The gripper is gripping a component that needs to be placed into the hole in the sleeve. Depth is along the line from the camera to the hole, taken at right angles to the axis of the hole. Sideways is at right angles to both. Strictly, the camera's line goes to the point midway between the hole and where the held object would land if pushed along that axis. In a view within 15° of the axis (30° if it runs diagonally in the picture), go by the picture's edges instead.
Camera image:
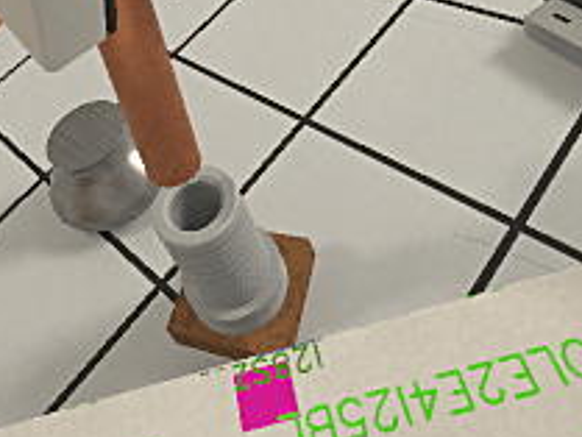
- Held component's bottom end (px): [173, 163]
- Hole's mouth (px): [193, 202]
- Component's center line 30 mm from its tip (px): [131, 43]
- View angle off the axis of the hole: 40.4°
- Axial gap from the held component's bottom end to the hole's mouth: 13.2 mm
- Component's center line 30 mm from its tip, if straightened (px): [111, 54]
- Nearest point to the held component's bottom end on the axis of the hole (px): [170, 162]
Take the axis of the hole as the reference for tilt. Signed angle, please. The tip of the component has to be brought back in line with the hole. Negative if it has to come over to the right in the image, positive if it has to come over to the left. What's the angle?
-7.4°
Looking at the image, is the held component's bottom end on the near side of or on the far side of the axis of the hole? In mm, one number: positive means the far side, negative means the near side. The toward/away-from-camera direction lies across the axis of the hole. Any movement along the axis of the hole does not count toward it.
-0.7
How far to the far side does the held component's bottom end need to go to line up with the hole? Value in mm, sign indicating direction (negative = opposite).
0.7
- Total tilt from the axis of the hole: 7.4°
